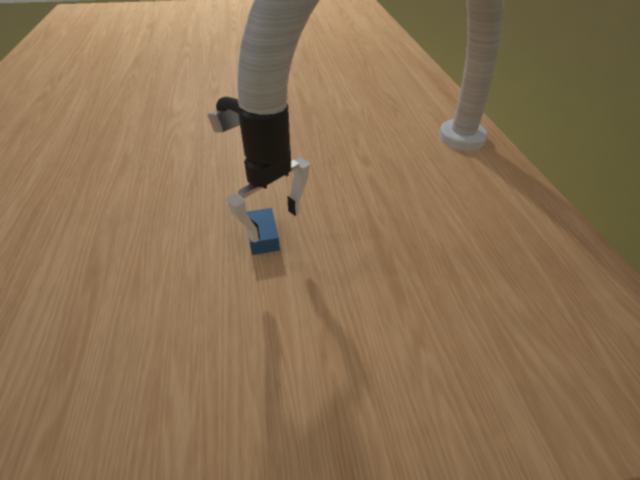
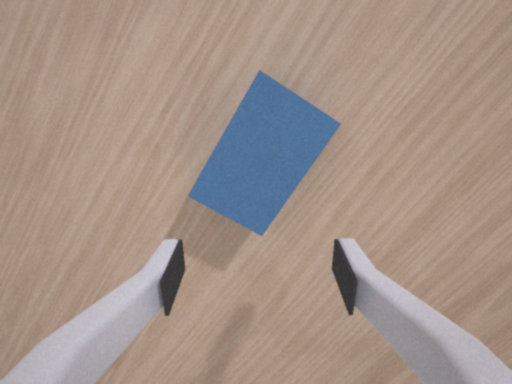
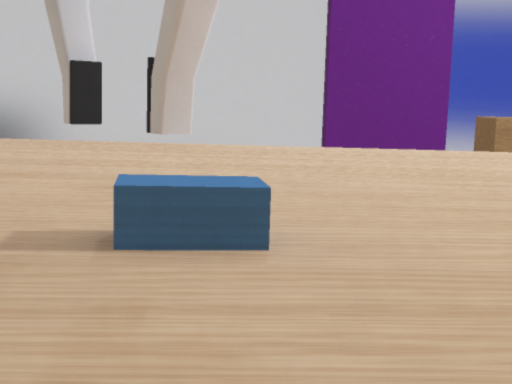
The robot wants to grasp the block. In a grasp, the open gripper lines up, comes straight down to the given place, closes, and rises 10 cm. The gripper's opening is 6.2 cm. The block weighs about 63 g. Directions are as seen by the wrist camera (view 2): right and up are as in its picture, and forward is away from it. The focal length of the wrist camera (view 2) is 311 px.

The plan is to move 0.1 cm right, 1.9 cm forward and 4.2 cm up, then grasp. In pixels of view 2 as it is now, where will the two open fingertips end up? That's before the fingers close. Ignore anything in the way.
(195, 160) and (324, 159)

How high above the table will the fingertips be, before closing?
1.6 cm

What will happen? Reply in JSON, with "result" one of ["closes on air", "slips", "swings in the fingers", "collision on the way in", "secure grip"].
{"result": "secure grip"}

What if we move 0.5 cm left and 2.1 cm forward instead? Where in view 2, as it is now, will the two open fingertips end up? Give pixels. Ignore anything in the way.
(184, 245) and (312, 245)

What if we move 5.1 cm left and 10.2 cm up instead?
(60, 10) and (209, 9)

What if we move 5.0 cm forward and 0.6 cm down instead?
(204, 246) and (311, 246)

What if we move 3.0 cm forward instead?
(197, 242) and (318, 242)
